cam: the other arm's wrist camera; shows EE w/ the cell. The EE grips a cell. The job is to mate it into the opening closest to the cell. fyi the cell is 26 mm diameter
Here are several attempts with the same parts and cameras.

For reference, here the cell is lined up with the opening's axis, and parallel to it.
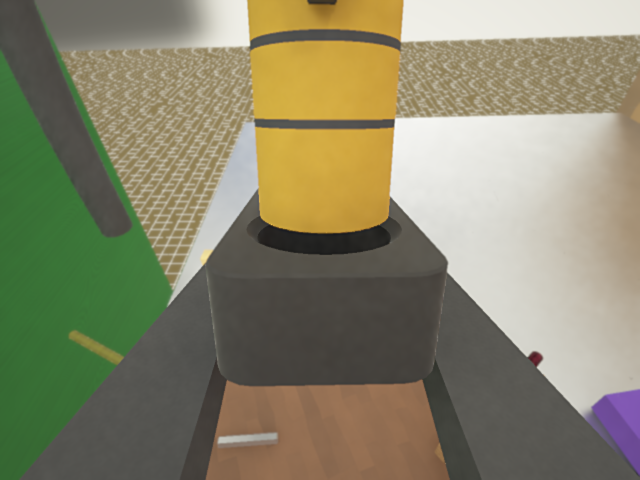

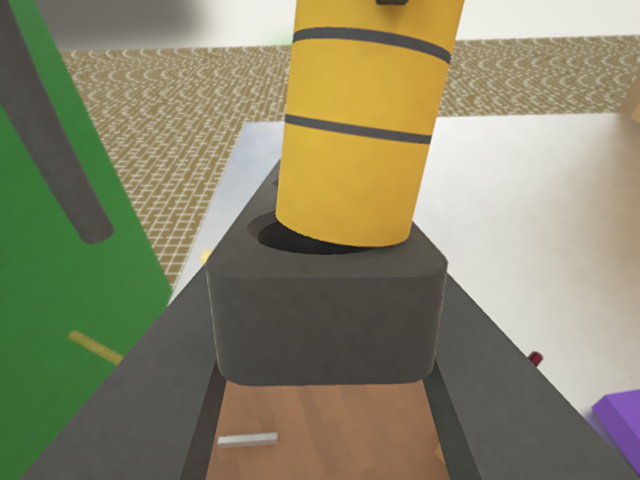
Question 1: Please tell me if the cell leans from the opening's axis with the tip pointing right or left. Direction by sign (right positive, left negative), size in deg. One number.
-8
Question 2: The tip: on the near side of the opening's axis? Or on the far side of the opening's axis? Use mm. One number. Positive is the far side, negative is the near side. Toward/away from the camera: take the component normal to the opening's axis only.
-3.5
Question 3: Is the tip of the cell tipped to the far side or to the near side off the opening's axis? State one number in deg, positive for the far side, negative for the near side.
0
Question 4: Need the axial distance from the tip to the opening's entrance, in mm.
1.7 mm

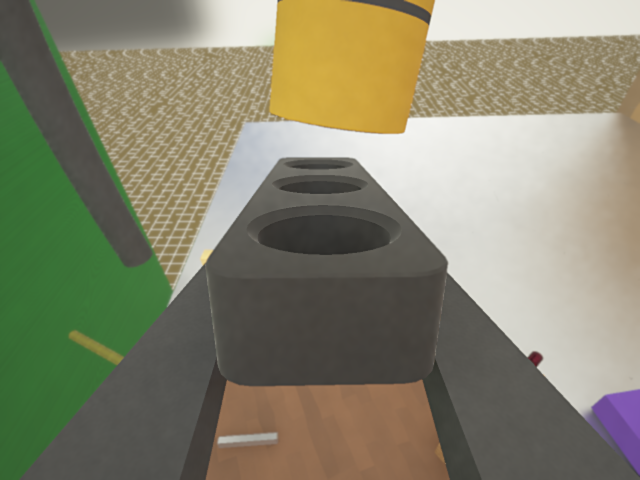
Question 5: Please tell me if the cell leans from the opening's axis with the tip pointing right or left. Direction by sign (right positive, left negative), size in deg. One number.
-8
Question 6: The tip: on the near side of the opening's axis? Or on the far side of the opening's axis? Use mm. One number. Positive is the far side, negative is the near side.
+1.7
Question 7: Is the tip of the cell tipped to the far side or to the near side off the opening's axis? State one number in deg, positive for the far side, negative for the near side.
+4
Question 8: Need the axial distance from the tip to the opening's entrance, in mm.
20.2 mm

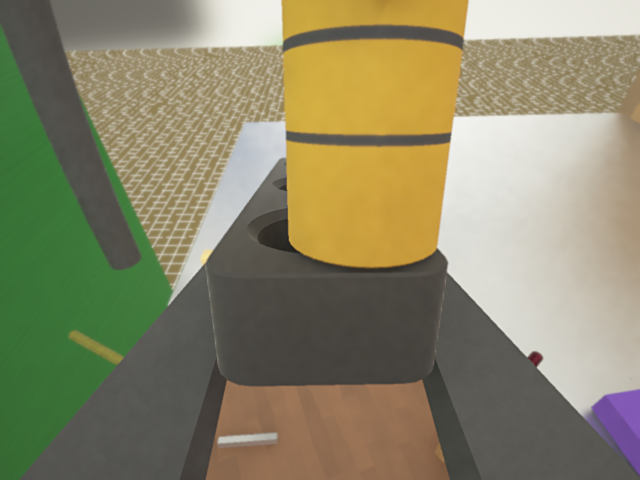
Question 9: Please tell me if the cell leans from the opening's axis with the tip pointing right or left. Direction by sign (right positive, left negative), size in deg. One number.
0
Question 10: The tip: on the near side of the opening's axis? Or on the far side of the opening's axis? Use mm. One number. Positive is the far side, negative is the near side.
-9.6
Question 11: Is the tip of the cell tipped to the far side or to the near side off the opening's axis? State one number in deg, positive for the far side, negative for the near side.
0
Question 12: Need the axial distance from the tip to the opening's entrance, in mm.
0.9 mm

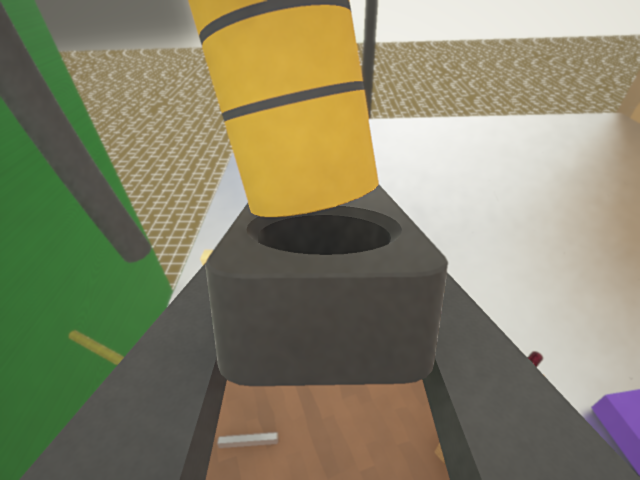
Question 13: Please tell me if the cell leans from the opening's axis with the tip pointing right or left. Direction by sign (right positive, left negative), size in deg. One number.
+12
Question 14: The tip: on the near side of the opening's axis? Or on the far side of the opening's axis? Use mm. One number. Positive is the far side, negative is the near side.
-0.4
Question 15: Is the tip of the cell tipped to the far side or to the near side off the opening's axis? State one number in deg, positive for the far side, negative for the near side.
0
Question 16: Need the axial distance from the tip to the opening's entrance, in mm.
6.3 mm

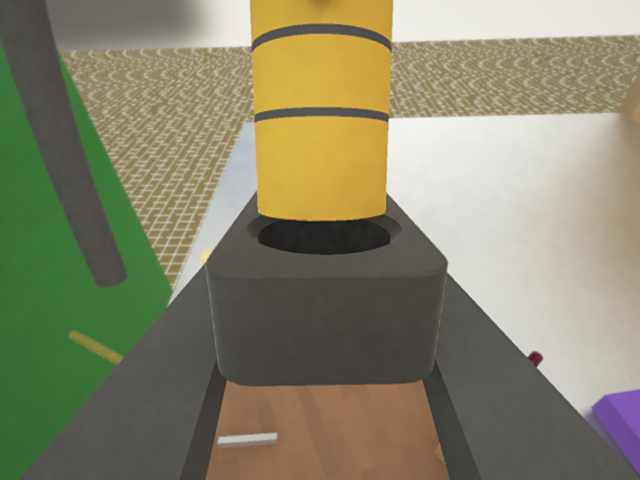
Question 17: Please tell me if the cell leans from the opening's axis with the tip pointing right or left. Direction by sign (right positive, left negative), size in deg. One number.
0
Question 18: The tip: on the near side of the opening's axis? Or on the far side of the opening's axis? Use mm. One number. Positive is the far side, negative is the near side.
+0.6
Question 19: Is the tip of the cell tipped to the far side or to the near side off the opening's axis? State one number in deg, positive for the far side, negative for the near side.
-8
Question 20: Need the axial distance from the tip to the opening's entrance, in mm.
2.7 mm
